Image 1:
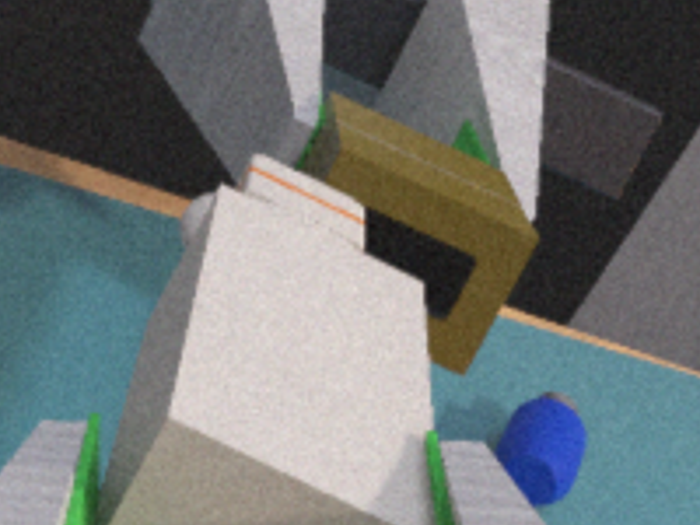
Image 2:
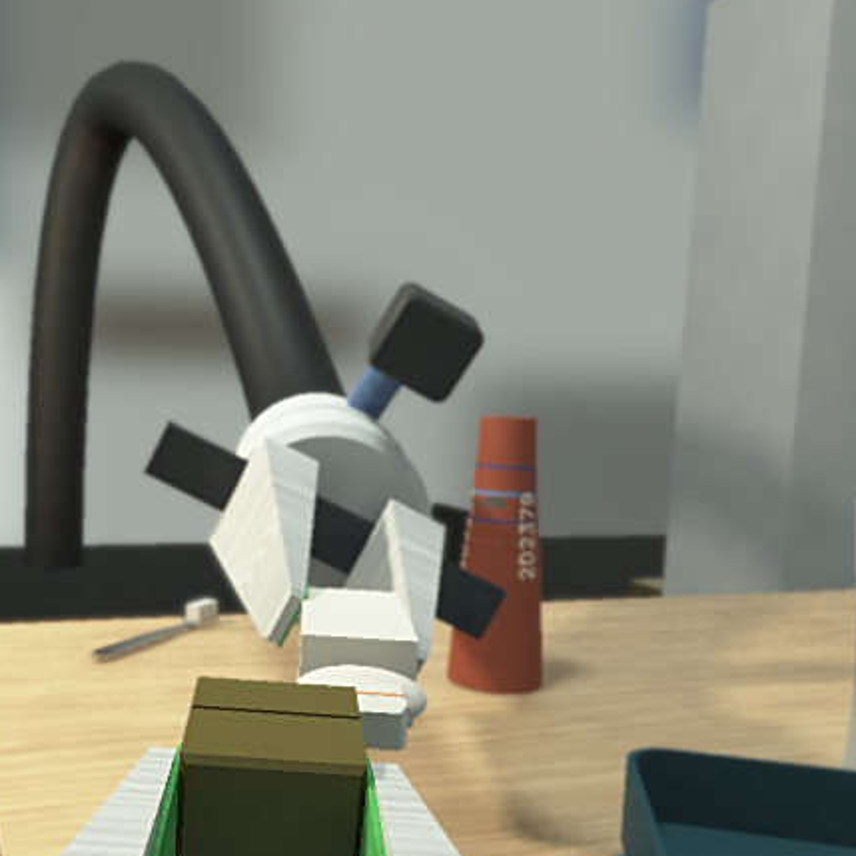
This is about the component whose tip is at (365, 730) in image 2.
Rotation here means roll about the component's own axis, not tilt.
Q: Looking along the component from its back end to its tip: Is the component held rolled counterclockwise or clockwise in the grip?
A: clockwise
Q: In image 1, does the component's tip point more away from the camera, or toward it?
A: away
